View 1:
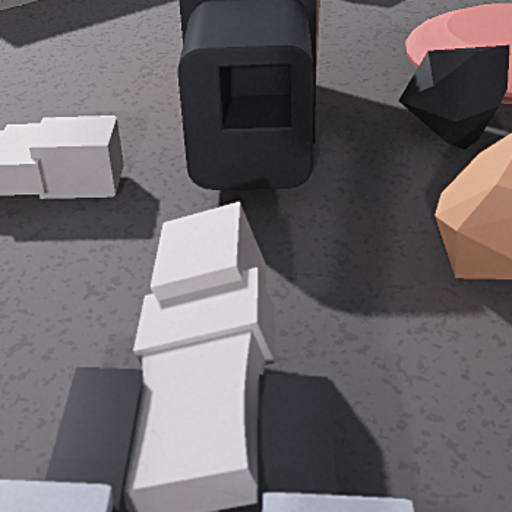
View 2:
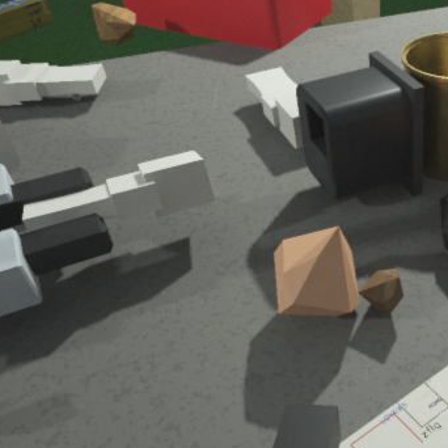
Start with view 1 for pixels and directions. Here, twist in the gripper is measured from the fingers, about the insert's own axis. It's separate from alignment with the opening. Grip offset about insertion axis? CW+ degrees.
-19.9°
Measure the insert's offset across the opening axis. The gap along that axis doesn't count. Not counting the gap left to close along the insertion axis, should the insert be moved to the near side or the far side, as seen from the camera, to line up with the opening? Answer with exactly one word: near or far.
near
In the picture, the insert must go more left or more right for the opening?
More right
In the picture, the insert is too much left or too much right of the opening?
Too much left
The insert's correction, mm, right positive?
8.4 mm
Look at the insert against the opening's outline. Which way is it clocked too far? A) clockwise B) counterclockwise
B
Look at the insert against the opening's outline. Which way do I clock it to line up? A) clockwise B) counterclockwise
A
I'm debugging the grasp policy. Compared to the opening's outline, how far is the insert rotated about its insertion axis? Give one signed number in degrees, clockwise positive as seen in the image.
-16.8°
